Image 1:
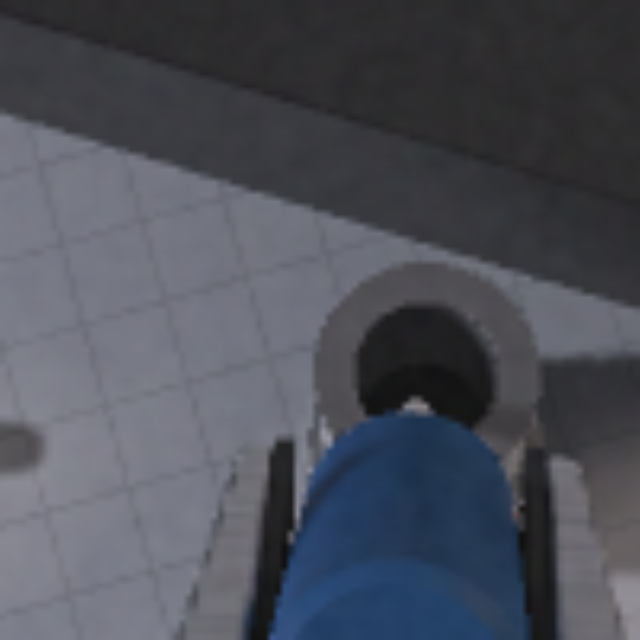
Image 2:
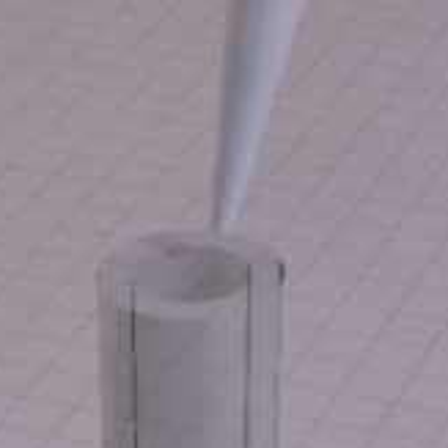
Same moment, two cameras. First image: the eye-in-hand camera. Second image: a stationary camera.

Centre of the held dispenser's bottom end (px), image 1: (416, 414)
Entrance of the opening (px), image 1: (426, 374)
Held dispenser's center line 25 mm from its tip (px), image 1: (412, 473)
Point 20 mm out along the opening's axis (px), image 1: (429, 340)
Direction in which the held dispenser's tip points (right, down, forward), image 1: [0.08, -0.06, 0.99]
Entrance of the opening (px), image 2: (190, 273)
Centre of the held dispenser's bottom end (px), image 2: (220, 230)
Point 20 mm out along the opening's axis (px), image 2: (190, 73)
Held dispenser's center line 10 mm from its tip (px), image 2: (240, 125)
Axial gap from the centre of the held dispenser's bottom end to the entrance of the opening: 3.3 mm
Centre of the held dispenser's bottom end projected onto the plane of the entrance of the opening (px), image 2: (220, 261)
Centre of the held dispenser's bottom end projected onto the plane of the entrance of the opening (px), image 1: (416, 418)
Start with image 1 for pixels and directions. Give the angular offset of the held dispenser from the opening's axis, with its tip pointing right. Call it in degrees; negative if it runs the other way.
1.3
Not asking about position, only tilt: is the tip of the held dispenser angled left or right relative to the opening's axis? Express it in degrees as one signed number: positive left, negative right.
-1.3
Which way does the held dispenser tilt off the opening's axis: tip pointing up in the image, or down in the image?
Up
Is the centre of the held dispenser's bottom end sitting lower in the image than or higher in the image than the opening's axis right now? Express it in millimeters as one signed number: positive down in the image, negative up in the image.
3.6
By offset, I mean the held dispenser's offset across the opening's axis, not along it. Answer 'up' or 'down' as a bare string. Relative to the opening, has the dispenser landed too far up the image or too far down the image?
down
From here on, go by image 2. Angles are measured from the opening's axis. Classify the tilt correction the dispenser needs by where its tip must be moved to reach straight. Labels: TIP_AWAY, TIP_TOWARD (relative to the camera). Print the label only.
TIP_AWAY
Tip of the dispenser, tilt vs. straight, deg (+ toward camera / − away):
12.2°
